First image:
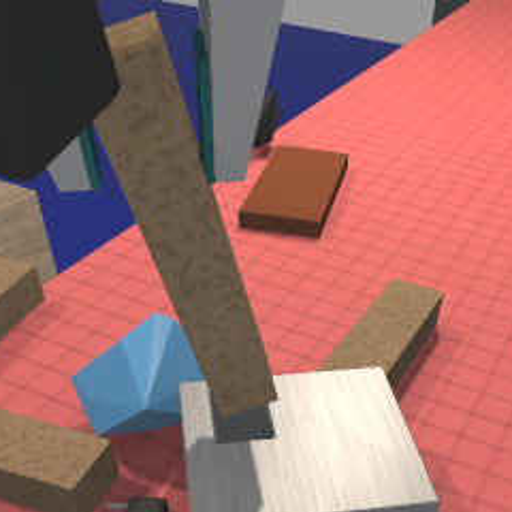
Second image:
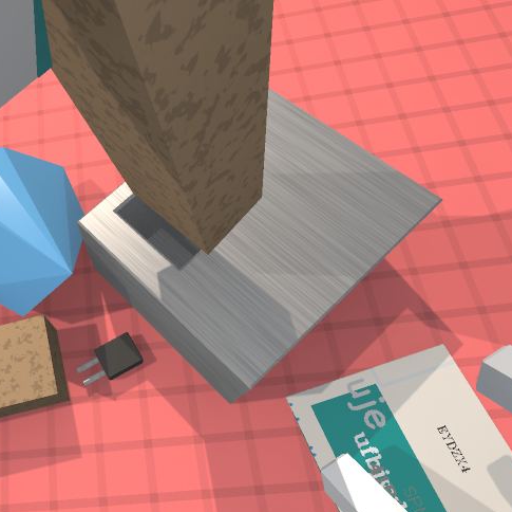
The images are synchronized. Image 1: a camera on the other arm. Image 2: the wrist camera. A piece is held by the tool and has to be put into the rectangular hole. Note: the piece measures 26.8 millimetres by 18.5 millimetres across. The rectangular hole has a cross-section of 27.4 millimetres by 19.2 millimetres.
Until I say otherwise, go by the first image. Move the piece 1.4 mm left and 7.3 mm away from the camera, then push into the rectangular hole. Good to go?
No. Tilt the piece's top 15° right, pivoting on its tip. Then make that move, and slide it straight in.

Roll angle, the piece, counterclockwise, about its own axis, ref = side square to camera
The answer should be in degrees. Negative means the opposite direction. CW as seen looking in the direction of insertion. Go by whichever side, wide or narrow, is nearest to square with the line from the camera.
-5
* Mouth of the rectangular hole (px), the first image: (240,413)
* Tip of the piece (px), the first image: (244,382)
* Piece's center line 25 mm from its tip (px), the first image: (219,316)
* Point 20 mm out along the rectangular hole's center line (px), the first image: (239,366)
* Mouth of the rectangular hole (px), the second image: (170,218)
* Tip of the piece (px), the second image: (193,194)
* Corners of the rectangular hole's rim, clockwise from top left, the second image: (116,210), (161,172), (226,225), (179,268)
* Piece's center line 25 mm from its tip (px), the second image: (177,144)
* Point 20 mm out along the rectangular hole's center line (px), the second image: (171,177)
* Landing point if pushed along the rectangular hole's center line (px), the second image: (189,232)
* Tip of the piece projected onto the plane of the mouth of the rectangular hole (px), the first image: (245,427)
